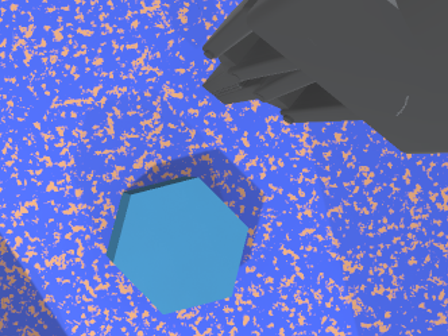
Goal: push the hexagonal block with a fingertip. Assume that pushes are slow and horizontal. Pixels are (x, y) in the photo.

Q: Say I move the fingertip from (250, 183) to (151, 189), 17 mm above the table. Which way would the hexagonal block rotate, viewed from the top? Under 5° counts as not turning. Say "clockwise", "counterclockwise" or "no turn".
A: counterclockwise
